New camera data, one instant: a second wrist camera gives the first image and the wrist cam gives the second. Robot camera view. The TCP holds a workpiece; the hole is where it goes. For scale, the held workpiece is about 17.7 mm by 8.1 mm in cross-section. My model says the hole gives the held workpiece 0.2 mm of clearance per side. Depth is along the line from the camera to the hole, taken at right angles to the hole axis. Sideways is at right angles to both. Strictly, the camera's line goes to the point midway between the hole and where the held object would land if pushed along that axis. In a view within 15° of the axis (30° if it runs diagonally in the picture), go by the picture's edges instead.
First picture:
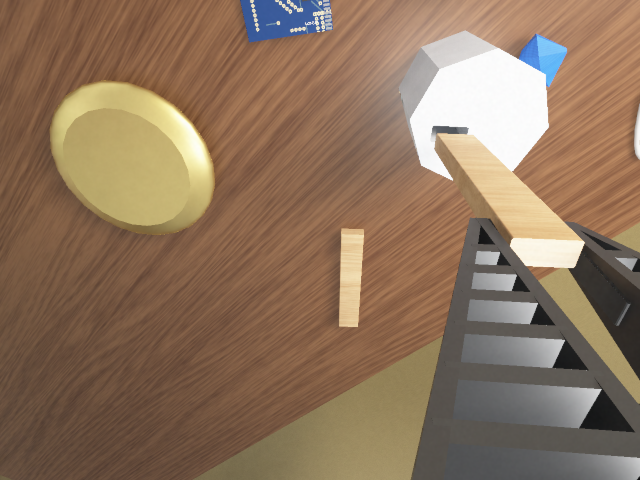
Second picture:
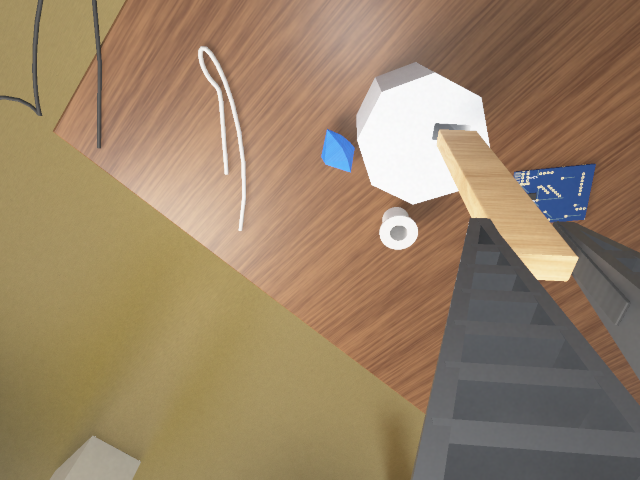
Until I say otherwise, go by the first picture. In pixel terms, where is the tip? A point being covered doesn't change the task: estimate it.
(453, 142)
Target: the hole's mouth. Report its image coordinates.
(449, 134)
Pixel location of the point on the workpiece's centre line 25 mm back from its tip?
(466, 158)
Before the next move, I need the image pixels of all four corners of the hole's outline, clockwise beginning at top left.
(432, 125), (469, 127), (465, 143), (429, 141)
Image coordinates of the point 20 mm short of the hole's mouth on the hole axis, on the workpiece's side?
(457, 149)
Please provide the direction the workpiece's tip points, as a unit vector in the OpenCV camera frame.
[0.07, -0.49, 0.87]
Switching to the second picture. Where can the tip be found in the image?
(456, 138)
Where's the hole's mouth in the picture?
(451, 132)
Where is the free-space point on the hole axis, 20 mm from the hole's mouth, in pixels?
(460, 142)
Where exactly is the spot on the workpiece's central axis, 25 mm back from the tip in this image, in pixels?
(468, 157)
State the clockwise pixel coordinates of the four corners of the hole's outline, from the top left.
(434, 122), (471, 125), (467, 142), (431, 139)
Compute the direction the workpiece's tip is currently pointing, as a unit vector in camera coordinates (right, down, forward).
[0.08, -0.55, 0.83]
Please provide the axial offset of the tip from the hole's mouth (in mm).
11.4 mm
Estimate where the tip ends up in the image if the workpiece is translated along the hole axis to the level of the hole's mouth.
(451, 132)
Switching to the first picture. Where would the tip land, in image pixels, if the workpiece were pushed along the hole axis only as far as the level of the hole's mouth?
(449, 134)
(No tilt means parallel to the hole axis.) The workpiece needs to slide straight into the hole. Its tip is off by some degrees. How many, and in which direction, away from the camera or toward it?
3.6 degrees, away from the camera.
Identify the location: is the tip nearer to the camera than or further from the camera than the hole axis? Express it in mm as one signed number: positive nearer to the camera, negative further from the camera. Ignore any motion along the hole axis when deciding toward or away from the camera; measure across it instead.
0.1
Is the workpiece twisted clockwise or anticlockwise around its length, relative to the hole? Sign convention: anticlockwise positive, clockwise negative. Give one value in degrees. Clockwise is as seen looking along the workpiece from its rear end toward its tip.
1.6
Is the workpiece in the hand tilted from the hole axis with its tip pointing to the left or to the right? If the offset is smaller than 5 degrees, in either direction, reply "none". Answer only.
none
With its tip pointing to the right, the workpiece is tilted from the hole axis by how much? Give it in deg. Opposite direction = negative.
-3.1
